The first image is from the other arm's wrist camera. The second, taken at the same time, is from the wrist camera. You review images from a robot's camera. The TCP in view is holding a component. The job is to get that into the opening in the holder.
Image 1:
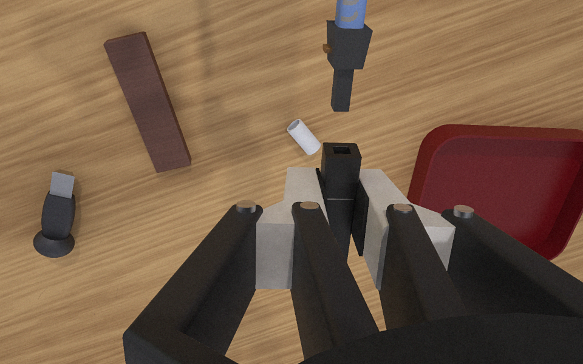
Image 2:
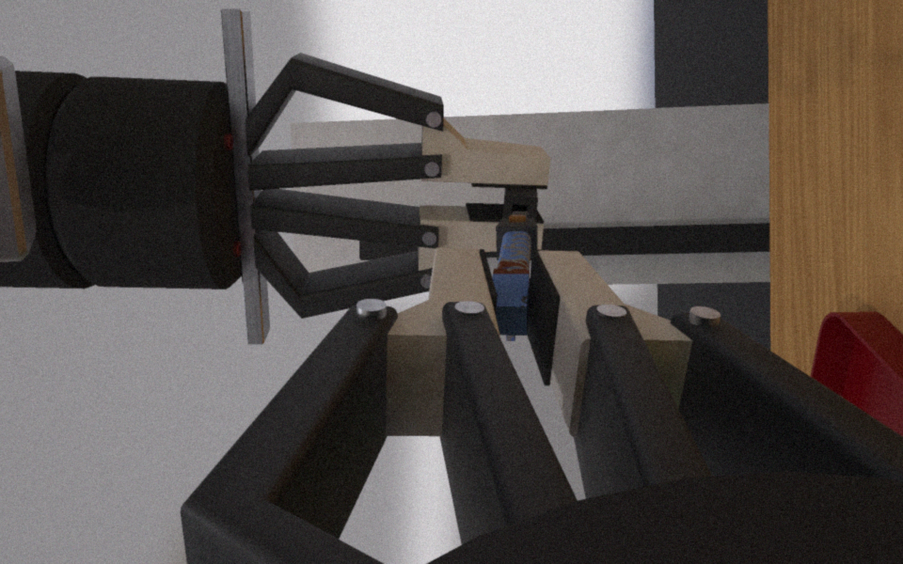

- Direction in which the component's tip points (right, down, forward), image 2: [0.13, -0.38, 0.92]
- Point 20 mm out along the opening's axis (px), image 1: (349, 83)

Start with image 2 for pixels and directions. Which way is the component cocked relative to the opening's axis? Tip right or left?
Right
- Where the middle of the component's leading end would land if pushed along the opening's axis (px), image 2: (520, 206)
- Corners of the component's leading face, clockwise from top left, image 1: (330, 105), (345, 105), (348, 111), (333, 111)
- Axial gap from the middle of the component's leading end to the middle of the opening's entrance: 12.7 mm
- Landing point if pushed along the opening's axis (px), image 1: (335, 150)
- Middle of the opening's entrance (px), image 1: (341, 150)
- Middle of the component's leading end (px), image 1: (339, 108)
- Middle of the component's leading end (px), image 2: (520, 218)

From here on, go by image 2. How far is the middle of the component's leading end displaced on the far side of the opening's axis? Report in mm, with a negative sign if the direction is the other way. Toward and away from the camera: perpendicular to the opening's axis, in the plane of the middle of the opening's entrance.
-2.0

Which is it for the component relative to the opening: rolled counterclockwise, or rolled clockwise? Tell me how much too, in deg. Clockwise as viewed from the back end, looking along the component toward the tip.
Counterclockwise, 6 degrees
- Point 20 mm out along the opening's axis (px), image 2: (520, 232)
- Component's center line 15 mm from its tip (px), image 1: (345, 54)
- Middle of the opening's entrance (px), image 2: (519, 212)
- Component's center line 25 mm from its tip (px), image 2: (516, 246)

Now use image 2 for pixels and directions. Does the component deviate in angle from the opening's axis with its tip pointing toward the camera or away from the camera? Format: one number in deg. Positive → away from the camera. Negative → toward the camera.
0
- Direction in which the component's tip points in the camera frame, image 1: [-0.05, 0.85, 0.53]
